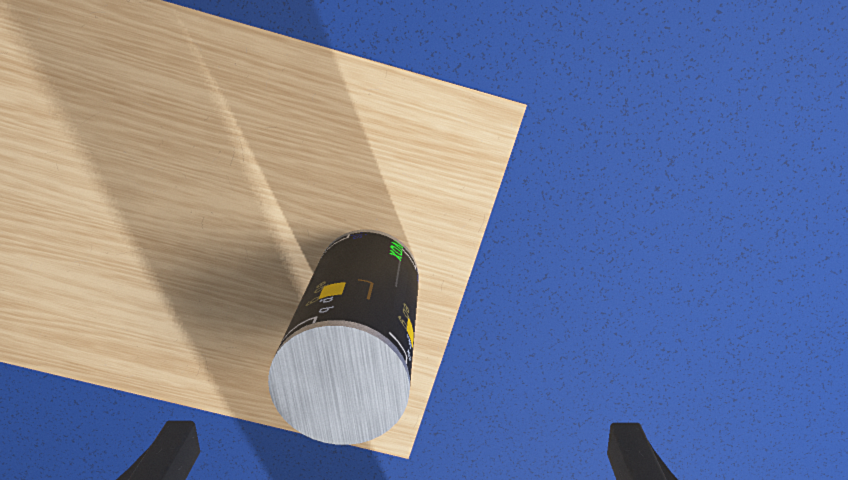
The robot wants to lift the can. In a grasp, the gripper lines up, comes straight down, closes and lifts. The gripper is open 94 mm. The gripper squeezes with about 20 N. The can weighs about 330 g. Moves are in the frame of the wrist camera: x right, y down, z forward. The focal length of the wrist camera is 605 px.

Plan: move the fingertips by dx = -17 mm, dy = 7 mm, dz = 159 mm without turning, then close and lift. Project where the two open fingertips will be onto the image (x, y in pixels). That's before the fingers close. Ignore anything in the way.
(284, 346) and (474, 346)

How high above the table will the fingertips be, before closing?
101 mm

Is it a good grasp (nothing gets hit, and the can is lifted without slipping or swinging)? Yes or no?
No

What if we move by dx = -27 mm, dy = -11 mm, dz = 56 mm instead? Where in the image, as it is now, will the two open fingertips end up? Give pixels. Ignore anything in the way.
(178, 347) and (470, 347)

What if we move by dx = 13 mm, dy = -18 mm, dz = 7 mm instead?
(263, 355) and (654, 355)

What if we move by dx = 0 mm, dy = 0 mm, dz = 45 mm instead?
(253, 388) and (562, 389)

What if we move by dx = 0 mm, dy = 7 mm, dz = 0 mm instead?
(198, 468) and (608, 471)

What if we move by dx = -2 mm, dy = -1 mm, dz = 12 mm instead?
(206, 415) and (584, 417)

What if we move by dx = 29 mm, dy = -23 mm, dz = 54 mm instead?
(350, 309) and (646, 308)
